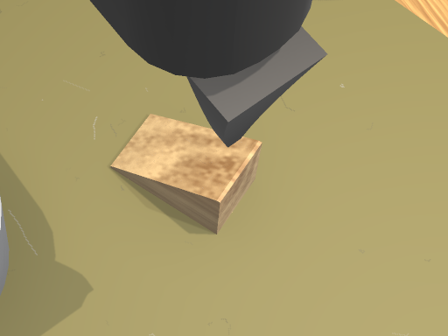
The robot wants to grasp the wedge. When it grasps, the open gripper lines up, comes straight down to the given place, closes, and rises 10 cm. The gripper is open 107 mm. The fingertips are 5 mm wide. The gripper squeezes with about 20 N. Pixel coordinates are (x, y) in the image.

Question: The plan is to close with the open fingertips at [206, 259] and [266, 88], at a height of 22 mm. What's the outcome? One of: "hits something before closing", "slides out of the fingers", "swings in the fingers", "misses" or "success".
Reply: success
